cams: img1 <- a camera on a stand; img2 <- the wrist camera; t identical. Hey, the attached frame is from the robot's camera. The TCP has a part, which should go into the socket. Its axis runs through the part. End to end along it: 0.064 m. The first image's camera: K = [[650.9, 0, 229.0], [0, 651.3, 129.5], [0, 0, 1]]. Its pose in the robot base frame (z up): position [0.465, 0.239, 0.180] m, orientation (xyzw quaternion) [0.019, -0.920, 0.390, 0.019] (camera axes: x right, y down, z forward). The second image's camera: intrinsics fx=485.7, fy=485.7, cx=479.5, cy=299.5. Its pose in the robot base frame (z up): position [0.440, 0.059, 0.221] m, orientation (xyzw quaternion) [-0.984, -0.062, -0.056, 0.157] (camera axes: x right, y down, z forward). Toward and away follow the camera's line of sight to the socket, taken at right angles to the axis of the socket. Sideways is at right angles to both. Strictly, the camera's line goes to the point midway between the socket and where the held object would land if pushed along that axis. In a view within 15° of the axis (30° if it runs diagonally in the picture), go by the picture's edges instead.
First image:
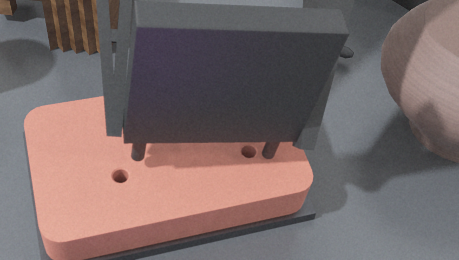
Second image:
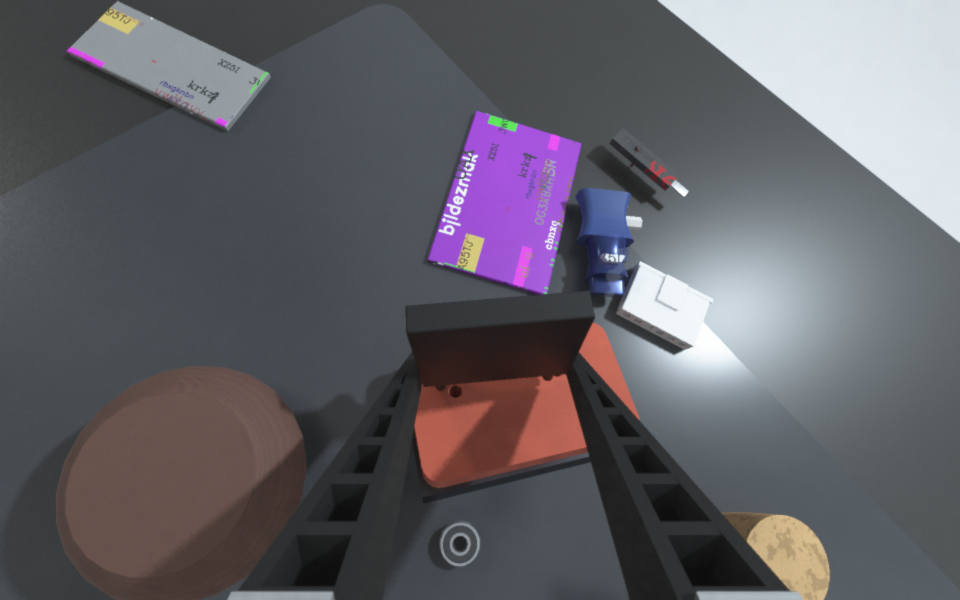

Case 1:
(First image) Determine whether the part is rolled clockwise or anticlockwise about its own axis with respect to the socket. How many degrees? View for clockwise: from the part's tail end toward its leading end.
8° clockwise

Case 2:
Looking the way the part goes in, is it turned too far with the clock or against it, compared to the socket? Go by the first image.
With it

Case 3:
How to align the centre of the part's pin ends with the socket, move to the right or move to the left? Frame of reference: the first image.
Left

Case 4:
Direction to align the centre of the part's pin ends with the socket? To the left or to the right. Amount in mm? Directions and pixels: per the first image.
5.5 mm left

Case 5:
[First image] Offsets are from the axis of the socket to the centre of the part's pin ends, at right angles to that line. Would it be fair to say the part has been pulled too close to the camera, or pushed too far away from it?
pushed

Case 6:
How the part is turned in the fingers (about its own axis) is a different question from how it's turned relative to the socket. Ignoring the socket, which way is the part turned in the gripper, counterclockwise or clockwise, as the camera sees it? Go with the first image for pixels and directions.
It's turned counterclockwise in the gripper.

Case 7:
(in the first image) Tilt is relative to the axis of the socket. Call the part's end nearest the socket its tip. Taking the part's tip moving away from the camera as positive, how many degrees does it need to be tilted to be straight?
2°

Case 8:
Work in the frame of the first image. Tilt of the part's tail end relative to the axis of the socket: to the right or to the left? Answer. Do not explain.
Right

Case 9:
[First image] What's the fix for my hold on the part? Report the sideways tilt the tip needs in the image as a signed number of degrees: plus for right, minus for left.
5°

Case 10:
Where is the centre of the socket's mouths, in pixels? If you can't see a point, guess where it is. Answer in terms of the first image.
(186, 162)

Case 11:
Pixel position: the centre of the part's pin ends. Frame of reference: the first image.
(204, 155)

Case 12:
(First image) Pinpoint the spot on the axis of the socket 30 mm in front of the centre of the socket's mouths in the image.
(192, 108)

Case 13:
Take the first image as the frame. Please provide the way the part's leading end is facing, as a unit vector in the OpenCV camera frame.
[-0.19, 0.58, 0.79]

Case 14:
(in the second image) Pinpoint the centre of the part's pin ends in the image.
(494, 381)

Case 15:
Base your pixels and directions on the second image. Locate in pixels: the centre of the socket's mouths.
(507, 380)

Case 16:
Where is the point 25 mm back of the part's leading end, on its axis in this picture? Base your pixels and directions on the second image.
(496, 359)

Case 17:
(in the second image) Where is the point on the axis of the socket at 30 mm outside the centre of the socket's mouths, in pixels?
(518, 352)

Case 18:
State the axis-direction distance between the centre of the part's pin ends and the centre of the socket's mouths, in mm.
2.5

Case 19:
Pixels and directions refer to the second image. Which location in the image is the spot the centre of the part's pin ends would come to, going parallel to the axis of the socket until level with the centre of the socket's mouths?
(493, 383)

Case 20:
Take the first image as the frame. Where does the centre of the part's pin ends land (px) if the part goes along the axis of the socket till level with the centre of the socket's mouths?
(203, 159)

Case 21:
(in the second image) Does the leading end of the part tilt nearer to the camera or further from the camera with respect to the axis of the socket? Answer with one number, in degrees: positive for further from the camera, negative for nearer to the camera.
+3

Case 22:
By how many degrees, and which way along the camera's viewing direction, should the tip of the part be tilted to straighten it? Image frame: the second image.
3° toward the camera
